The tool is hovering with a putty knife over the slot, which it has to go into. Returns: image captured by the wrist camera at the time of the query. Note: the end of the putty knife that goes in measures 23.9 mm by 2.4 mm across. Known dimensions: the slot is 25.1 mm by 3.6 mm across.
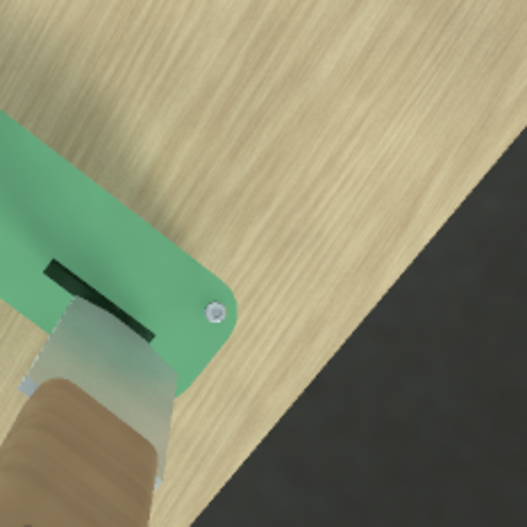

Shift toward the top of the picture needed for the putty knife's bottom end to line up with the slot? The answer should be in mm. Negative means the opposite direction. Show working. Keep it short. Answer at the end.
Tip at [126, 329], slot at [99, 304]
Gap along the axis ≈ 1.0 mm
Pushed straight in, it lands at [125, 328]
Its miss has a component of 24.2 px toward the bottom of the picture
Scale that way ≈ 5.11 px/mm
Offset = 24.2 / 5.11 = 4.7 mm
=> 4.7
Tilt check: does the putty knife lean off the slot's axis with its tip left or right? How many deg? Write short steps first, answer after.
Tip at [126, 329]
50 mm back along its center line: [99, 408]
If it were straight, that would be at [162, 392]
The difference has a component of 62.6 px left
At about 6.74 px/mm, that's 62.6 / 6.74 = 9.3 mm
Its tail end leans asin(9.3 / 50) = 11° that way, so its tip points right
=> 11° right
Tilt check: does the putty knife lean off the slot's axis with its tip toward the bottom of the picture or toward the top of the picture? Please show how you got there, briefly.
Tip at [126, 329]
50 mm back along its center line: [99, 408]
If it were straight, that would be at [162, 392]
The difference has a component of 18.3 px toward the bottom of the picture
At about 6.53 px/mm, that's 18.3 / 6.53 = 2.8 mm
Its tail end leans asin(2.8 / 50) = 3° that way, so its tip points toward the top of the picture
=> up
